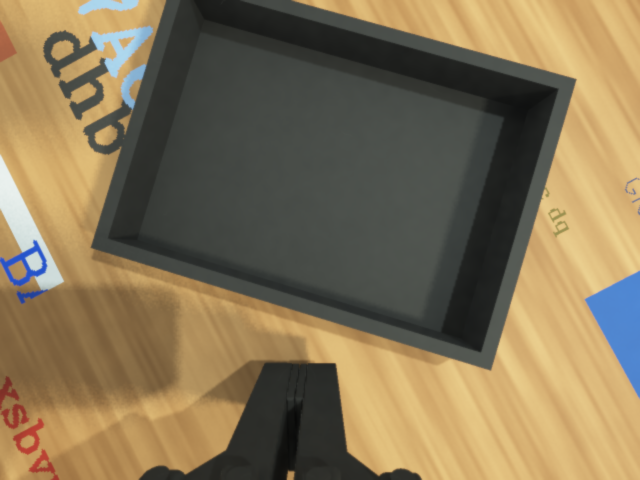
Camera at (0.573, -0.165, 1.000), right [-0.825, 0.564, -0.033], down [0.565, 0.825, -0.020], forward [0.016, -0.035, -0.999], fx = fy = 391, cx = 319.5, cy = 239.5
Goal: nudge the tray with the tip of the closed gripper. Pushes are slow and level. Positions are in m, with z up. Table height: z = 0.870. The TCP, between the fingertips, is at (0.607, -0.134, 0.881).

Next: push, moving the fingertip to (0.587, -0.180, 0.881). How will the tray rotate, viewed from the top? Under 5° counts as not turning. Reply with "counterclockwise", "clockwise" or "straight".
clockwise

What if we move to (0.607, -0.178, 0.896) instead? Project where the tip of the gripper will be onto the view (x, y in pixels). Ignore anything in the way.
(203, 277)
